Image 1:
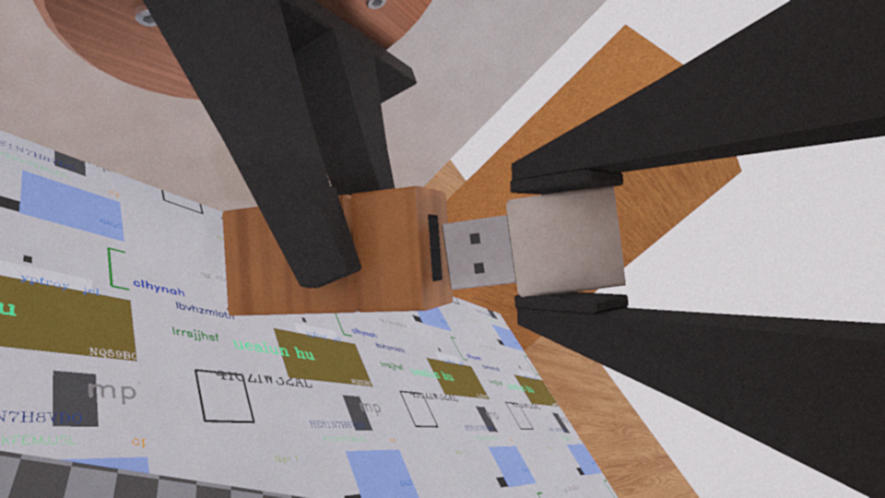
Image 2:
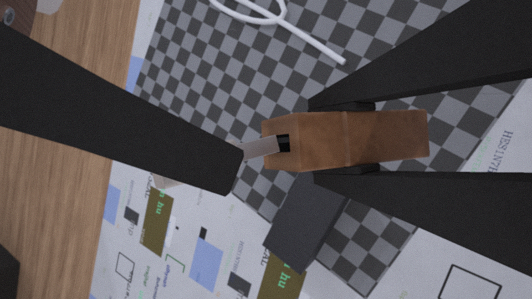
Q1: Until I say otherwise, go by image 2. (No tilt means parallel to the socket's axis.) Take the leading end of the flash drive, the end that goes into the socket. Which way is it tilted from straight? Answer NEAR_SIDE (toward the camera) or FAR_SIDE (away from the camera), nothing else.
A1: FAR_SIDE
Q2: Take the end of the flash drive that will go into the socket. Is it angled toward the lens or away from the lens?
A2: Away from the lens
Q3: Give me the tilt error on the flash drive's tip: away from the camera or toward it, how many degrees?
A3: Away from the camera, 3°
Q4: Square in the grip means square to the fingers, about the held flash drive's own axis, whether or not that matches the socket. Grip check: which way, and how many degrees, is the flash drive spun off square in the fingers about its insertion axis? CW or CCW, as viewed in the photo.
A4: CCW 4°
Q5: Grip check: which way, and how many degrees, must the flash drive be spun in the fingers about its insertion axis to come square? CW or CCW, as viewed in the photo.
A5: CW 4°
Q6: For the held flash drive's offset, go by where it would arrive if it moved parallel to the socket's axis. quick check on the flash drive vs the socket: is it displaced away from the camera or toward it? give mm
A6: away from the camera, 2 mm
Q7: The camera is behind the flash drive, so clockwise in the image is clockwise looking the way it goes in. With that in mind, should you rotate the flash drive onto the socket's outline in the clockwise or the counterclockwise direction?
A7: Rotate it in the clockwise direction.
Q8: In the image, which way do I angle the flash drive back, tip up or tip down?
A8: Tip down
